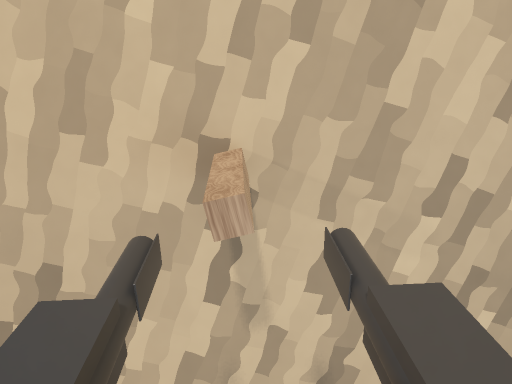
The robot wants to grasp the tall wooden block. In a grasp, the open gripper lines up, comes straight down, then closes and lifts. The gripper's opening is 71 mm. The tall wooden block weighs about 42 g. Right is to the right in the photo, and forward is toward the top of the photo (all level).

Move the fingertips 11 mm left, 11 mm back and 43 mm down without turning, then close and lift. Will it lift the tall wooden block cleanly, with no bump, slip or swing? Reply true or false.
false

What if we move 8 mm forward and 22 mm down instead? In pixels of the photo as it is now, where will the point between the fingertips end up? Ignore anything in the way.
(242, 209)

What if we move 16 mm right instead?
(278, 244)

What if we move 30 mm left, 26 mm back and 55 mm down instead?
(192, 241)

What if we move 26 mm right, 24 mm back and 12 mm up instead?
(304, 307)
